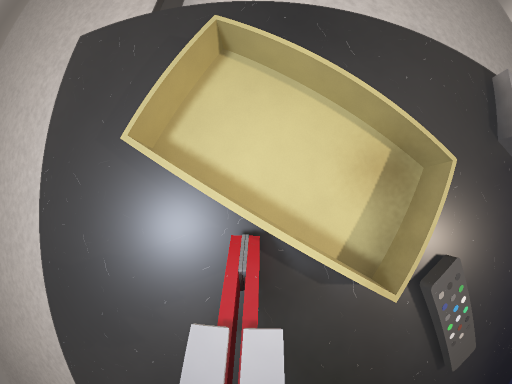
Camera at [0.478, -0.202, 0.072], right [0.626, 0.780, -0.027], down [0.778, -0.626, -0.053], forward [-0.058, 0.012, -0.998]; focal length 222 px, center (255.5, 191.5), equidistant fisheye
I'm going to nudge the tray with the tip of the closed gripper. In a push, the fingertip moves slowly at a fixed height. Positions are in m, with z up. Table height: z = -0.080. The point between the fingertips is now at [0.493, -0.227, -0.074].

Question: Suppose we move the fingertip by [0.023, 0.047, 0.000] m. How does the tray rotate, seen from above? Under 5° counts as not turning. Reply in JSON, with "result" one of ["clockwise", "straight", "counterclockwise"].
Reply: {"result": "counterclockwise"}

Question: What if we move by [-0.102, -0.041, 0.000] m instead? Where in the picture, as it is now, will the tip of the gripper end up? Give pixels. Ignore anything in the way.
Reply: [122, 168]
